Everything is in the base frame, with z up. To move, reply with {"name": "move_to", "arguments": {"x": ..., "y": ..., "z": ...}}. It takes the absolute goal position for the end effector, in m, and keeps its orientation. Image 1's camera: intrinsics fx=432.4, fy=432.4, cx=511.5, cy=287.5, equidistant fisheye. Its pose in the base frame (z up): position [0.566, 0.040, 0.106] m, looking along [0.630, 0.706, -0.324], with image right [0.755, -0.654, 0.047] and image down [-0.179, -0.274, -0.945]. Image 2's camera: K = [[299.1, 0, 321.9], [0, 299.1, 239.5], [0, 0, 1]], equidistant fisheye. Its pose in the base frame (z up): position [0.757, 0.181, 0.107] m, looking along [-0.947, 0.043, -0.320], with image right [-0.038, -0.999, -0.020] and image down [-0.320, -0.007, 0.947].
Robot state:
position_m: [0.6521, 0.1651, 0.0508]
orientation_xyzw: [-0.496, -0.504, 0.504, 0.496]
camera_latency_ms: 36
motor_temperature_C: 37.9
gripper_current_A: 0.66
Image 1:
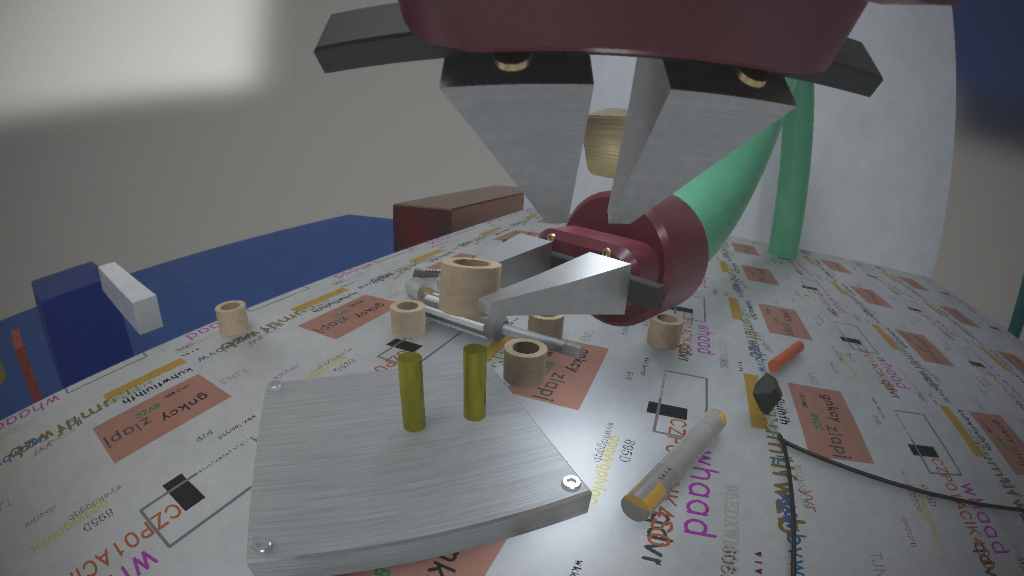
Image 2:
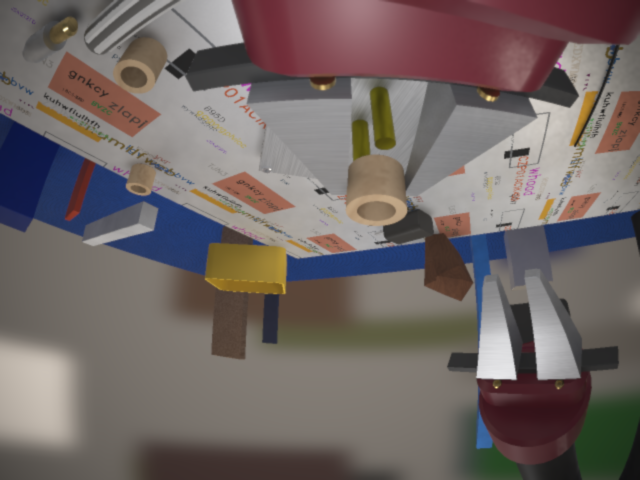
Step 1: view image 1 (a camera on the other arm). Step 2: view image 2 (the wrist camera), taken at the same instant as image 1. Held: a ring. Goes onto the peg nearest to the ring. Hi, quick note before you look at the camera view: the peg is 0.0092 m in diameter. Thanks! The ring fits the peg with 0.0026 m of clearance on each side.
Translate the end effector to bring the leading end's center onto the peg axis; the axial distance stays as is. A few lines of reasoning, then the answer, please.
Now at [0.6521, 0.1651, 0.0508]
Move by [-0.0002, -0.0052, 0.0000]
x: 0.6521 - 0.0002 = 0.6519
y: 0.1651 - 0.0052 = 0.1599
z: 0.0508 + 0.0000 = 0.0508
Answer: {"name": "move_to", "arguments": {"x": 0.6519, "y": 0.1599, "z": 0.0508}}
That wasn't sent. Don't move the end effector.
{"name": "move_to", "arguments": {"x": 0.6521, "y": 0.1651, "z": 0.0508}}
